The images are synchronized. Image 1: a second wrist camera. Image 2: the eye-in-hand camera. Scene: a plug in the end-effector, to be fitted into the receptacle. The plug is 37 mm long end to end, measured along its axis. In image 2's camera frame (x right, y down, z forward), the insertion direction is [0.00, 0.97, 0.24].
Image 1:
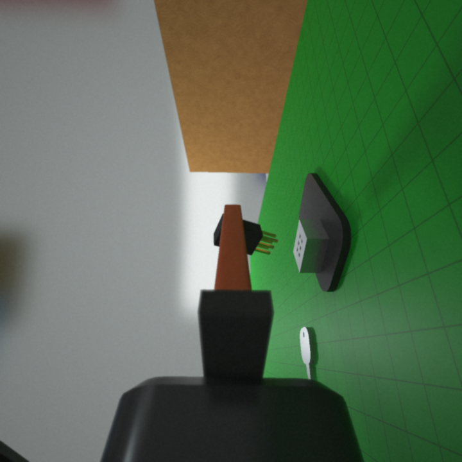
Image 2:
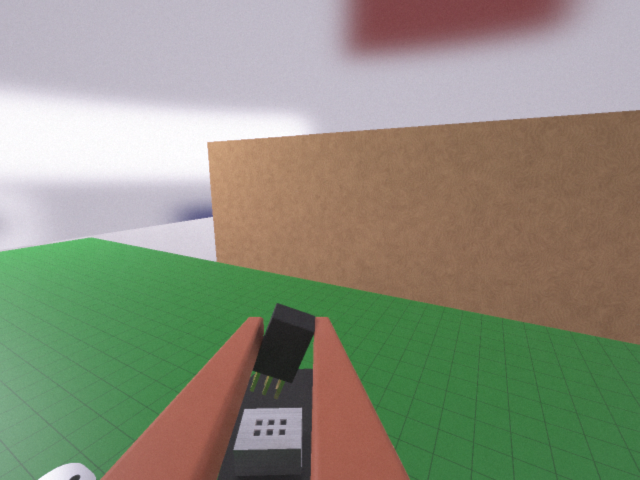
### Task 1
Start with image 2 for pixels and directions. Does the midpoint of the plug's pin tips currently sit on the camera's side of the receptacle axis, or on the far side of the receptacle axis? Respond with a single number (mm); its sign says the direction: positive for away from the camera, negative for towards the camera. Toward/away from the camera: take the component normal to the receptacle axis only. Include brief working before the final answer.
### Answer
Image 2: tip at (265, 388), receptacle at (270, 427)
Image 1: tip at (272, 244), receptacle at (299, 245)
Let g be the gap along the axis, d the offset away from image 2's camera, and s the offset to the right in image 2
s ≈ -1.5 mm
In image 2 it looks 13.8 mm out along the axis: 0.72 g + 0.7 d = 13.8
In image 1 it looks 16.2 mm out along the axis: 0.97 g + 0.22 d - 0.12 s = 16.2
Solving: g = 15.7 mm, d = 3.6 mm
So: +3.6

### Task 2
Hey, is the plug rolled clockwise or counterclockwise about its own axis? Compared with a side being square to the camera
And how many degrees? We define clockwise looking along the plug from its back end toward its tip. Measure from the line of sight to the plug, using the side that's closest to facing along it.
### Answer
7° counterclockwise

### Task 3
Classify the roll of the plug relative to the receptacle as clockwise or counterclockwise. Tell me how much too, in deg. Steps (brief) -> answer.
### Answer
Across its tip, its midline runs from (251, 384) to (278, 393)
Matched to the receptacle, that would run from (251, 384) to (278, 392)
So it's rolled about 2° clockwise
So: 2° clockwise

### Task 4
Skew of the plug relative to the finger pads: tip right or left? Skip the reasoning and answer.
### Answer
left

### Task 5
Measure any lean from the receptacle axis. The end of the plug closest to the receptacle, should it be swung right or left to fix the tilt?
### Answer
It should be swung right.

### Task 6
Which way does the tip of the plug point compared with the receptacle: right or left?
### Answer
Left

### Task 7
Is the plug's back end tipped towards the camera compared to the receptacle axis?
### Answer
yes
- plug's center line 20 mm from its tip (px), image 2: (280, 350)
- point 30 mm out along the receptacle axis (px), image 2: (267, 363)
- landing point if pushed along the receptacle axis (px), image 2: (266, 420)
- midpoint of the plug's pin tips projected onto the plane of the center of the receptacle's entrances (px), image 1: (297, 245)

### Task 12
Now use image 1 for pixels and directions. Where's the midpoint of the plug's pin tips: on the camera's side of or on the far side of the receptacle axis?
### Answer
far side

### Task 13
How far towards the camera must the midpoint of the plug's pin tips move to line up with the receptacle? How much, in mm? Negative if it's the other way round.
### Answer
+4.0
